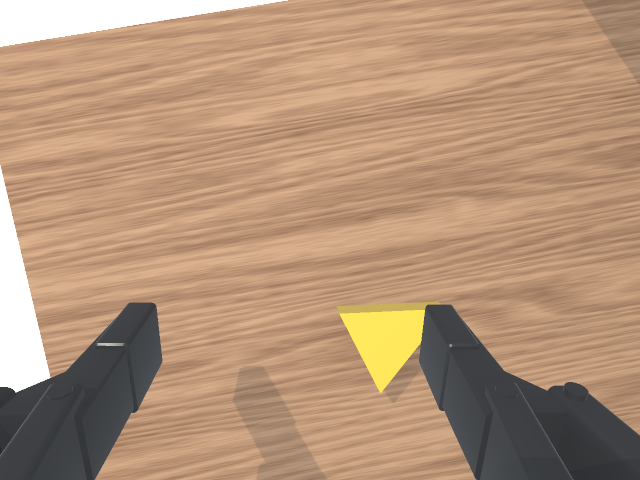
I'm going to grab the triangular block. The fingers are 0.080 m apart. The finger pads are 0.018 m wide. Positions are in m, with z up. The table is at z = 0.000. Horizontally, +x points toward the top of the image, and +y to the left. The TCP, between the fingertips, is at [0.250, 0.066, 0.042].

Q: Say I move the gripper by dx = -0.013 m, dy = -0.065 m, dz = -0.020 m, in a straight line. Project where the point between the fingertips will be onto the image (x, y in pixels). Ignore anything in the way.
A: [474, 349]

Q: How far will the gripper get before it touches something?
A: All the way

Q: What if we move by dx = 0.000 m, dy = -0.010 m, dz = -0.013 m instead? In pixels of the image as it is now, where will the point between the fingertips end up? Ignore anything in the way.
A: [322, 322]

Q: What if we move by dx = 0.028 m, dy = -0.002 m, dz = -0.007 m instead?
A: [298, 240]

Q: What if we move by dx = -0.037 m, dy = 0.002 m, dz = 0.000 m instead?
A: [285, 448]
